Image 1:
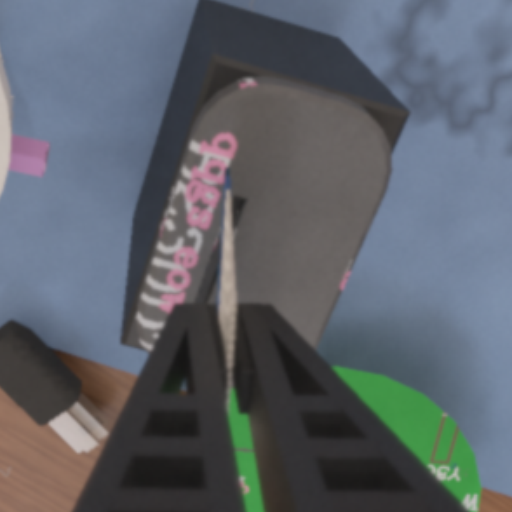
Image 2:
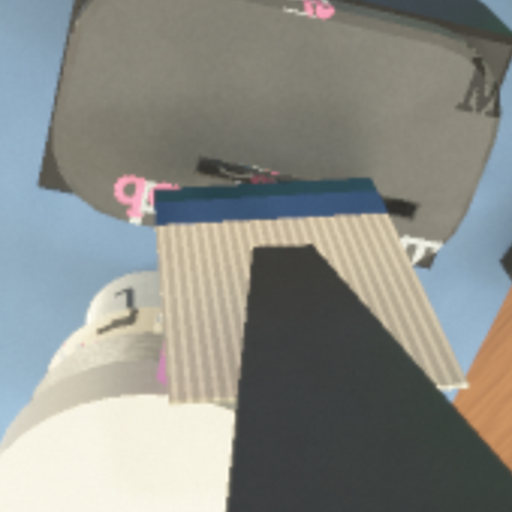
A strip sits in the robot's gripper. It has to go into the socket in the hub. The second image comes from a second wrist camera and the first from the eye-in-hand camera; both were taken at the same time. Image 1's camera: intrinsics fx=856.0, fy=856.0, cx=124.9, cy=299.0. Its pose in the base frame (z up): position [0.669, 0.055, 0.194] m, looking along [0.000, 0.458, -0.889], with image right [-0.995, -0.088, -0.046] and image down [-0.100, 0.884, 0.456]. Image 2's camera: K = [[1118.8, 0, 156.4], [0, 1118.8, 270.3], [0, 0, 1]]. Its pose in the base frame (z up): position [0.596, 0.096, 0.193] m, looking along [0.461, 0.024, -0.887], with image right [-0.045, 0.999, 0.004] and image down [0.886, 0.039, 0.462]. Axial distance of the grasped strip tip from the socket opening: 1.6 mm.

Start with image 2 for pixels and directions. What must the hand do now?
Tilt the strip's rear end 2.6° toward the viewer, pivoting on its tip. Roll it 15.5° clockwise, as seen from its rear end. Move the strip 5.7 mm to the right and 2.9 mm away from the viewer. Then push it straight in.
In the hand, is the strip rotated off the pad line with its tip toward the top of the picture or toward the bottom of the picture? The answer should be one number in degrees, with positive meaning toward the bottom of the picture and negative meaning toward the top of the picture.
-3.9
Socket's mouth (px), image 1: (212, 274)
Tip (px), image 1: (222, 246)
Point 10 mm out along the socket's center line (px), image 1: (214, 300)
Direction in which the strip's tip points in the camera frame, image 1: [0.09, -0.48, 0.87]
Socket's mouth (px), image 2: (308, 189)
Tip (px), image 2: (262, 186)
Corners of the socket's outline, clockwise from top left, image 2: (200, 158), (417, 204), (412, 219), (196, 173)
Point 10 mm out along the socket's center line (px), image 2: (318, 221)
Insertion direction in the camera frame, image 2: [0.00, -0.46, 0.89]
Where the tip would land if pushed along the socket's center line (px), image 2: (261, 181)
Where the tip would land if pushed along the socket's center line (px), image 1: (221, 242)
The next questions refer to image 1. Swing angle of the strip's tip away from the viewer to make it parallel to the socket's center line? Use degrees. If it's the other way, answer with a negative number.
1.3
